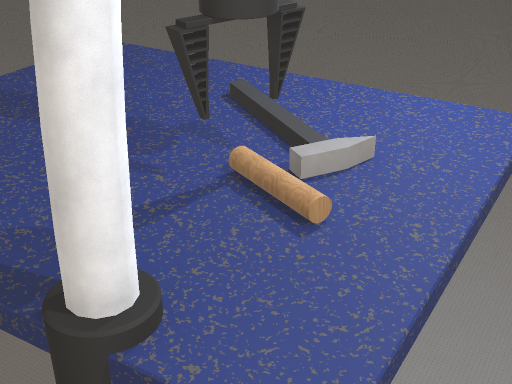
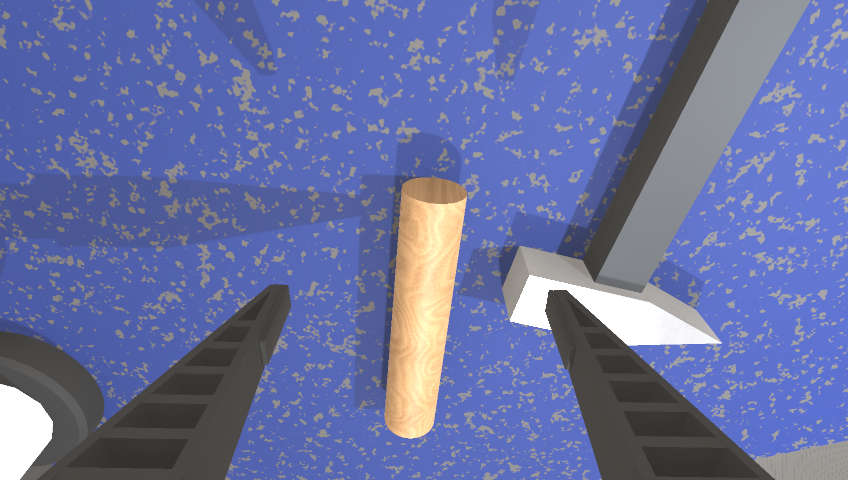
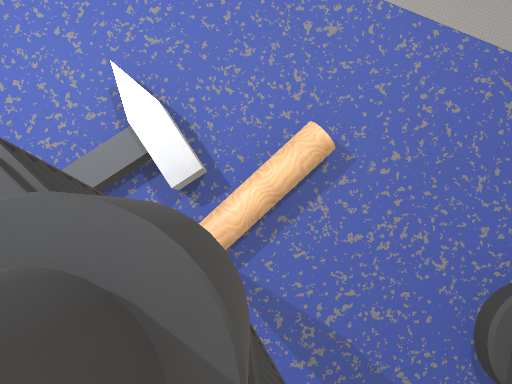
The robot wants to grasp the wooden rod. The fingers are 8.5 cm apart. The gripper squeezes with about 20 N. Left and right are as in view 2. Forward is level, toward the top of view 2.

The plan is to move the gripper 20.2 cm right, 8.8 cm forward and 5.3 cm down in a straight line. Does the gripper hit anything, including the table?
No.
